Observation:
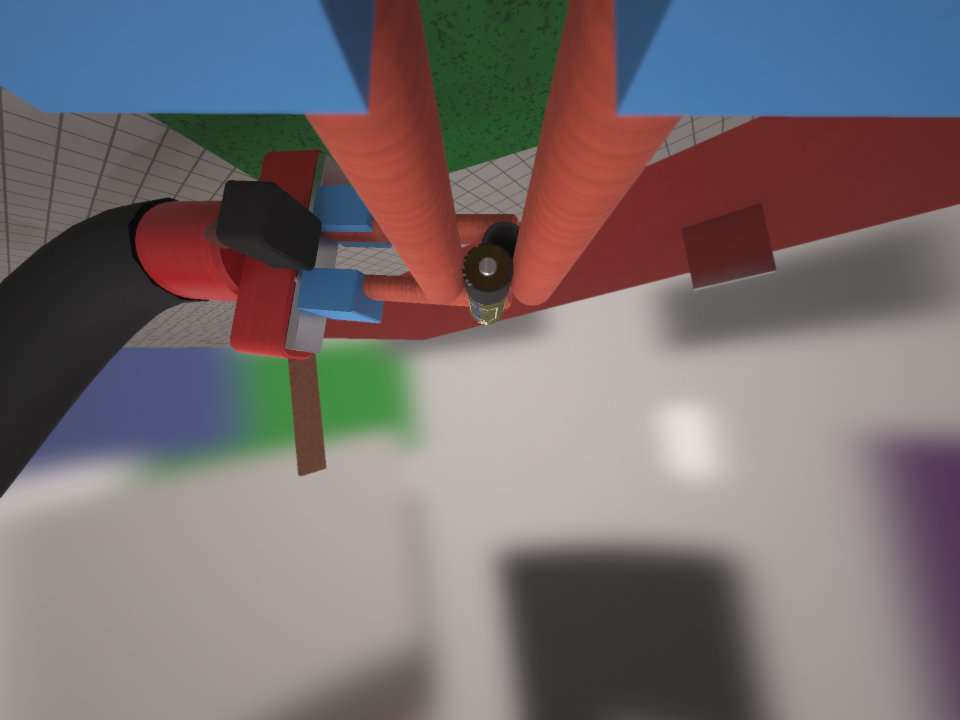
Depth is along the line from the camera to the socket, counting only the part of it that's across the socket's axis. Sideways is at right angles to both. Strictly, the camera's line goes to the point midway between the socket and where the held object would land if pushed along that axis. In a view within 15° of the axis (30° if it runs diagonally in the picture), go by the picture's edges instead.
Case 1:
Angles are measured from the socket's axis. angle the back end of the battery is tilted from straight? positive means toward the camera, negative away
+5°

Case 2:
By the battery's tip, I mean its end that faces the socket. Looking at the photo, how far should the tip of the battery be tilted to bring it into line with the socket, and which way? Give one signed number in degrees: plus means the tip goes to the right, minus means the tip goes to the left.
-8°

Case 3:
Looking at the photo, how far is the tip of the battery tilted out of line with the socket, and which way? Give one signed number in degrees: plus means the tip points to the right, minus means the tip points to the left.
8°

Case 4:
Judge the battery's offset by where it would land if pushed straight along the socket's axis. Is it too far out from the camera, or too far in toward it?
Too far in toward the camera, 29.8 mm.
